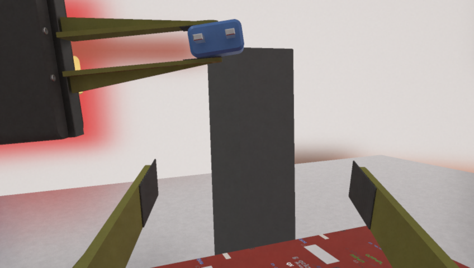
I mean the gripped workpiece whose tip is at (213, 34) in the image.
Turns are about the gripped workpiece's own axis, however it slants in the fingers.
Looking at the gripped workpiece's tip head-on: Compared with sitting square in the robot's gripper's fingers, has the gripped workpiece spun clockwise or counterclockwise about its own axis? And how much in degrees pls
Counterclockwise, 4°
